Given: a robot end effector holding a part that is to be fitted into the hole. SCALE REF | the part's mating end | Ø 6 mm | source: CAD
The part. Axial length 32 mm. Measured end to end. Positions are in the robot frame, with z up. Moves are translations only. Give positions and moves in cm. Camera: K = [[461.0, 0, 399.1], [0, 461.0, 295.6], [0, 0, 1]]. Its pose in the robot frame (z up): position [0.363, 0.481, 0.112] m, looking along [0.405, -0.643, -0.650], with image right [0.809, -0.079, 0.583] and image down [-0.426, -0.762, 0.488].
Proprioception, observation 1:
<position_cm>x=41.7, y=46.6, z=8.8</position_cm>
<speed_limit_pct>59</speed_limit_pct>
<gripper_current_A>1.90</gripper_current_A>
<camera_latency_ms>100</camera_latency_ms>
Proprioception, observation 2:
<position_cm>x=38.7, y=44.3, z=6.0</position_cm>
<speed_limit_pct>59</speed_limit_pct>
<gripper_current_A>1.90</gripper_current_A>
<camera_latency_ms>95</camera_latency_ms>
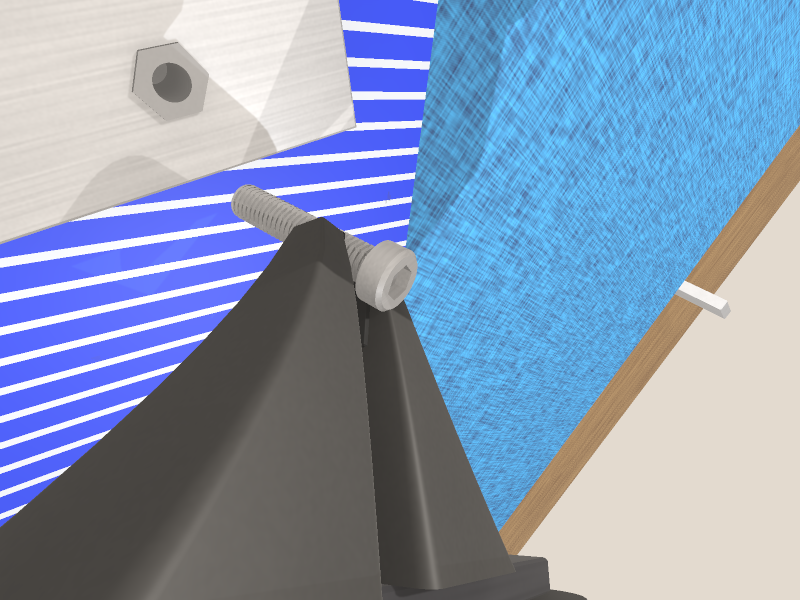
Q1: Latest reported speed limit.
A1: 59%
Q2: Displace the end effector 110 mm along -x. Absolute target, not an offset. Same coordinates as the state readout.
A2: x=27.7, y=44.3, z=6.0
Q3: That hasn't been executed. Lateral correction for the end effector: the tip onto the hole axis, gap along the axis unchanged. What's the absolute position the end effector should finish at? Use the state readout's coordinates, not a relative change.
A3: x=38.9, y=45.5, z=6.0
